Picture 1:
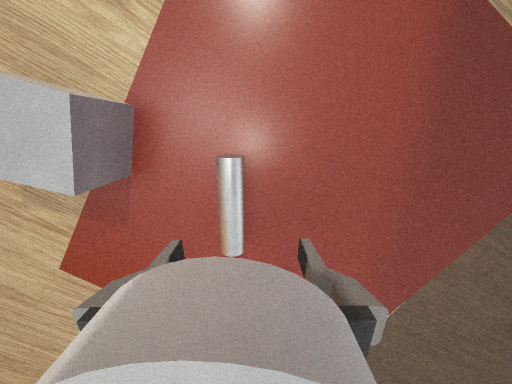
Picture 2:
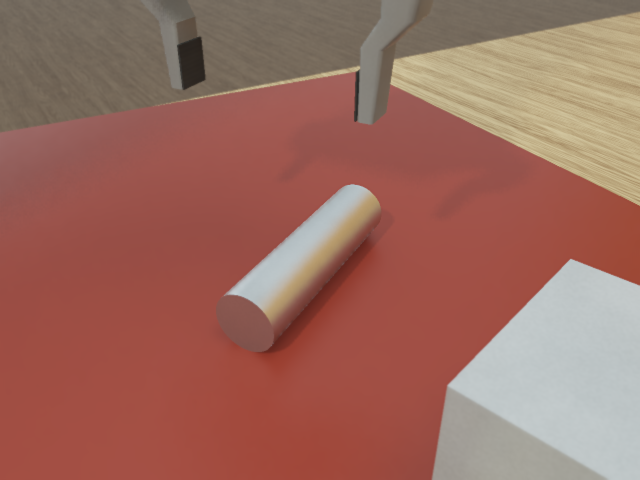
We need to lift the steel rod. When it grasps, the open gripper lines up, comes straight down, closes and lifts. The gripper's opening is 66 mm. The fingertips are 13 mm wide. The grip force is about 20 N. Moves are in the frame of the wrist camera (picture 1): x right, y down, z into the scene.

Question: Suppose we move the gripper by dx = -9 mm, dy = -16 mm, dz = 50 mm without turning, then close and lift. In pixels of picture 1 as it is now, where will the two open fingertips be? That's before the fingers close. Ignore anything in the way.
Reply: (196, 212) and (274, 211)

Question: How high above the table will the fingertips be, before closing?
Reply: 21 mm

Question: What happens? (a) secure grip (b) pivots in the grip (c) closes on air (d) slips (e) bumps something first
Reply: d
